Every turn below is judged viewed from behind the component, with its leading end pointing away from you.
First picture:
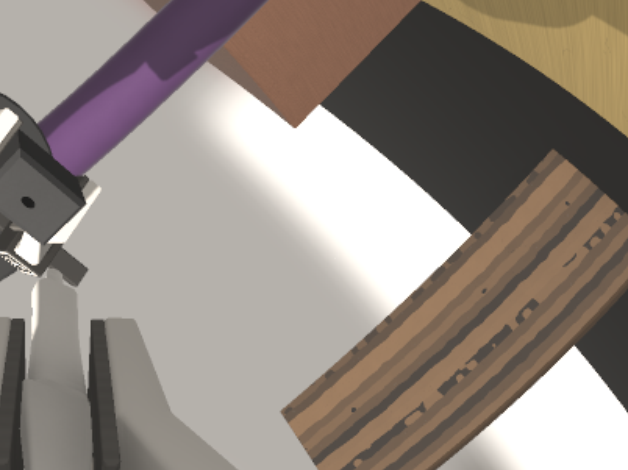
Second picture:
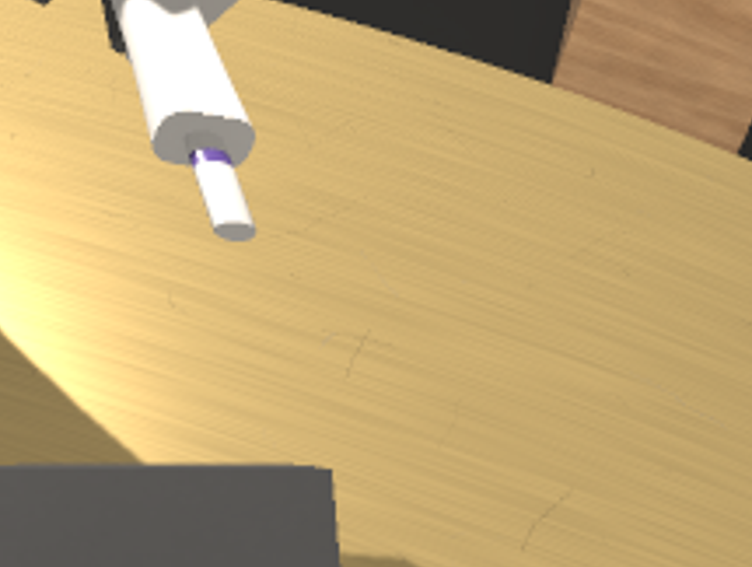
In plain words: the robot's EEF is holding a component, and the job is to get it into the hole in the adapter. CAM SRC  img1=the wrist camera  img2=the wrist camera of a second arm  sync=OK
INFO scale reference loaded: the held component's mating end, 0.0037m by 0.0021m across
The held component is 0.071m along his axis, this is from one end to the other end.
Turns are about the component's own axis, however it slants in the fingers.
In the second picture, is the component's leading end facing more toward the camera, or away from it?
Toward

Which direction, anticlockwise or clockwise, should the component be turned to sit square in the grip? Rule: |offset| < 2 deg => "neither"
Anticlockwise
